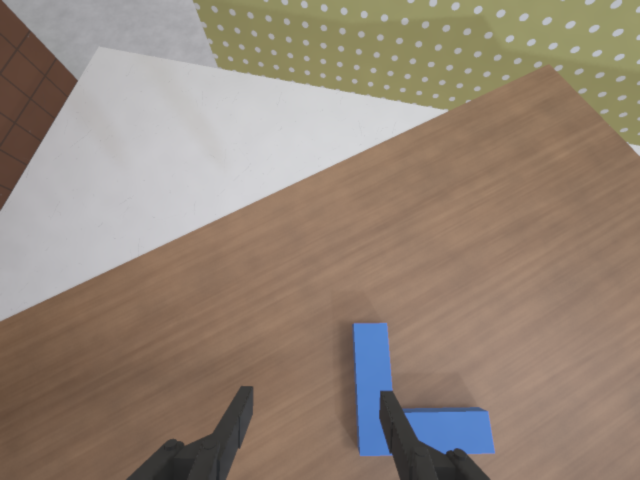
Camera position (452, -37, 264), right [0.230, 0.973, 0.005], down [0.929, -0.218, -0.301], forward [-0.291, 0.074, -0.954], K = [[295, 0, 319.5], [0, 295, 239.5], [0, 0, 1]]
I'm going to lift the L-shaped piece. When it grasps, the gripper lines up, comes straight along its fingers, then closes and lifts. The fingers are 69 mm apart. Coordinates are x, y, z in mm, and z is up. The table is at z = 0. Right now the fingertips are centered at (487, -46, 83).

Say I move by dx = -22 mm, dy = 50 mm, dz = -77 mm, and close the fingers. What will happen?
It's held firmly, and lifts cleanly.

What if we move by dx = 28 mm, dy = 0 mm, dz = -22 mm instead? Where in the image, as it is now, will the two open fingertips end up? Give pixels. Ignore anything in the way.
(269, 443) and (385, 446)

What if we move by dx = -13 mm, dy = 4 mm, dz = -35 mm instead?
(266, 366) and (369, 370)
